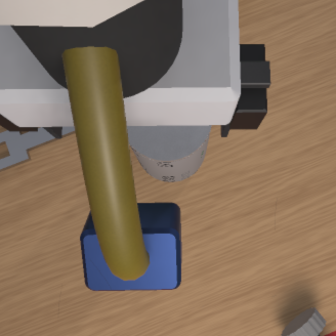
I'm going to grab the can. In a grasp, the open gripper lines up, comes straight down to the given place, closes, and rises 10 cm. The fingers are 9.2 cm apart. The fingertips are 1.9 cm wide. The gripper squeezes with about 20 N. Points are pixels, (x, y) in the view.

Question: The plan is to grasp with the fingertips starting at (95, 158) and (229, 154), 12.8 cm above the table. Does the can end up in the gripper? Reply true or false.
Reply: false
